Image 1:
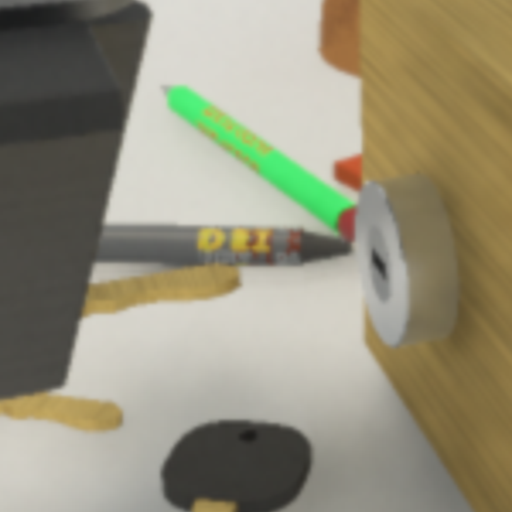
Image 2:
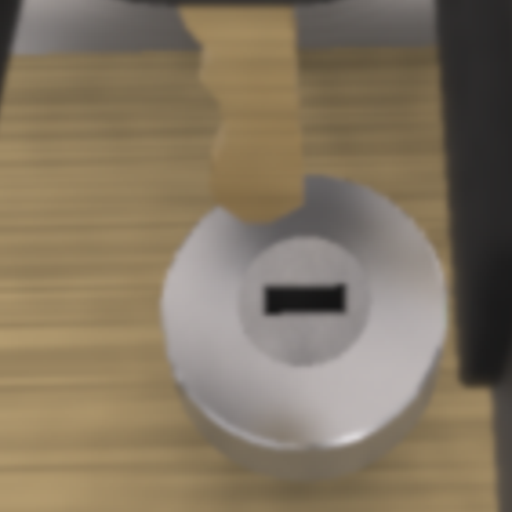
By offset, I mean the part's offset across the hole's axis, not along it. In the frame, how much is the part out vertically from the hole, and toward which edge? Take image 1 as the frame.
1.6 mm, toward the top edge
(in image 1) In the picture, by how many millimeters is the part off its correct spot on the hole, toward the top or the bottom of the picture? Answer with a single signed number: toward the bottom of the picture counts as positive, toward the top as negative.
-1.6 mm
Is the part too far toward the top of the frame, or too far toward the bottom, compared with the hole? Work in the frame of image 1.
Too far toward the top
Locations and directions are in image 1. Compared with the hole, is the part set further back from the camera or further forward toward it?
Further forward
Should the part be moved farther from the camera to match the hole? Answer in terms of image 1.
Yes
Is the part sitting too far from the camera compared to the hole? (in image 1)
No
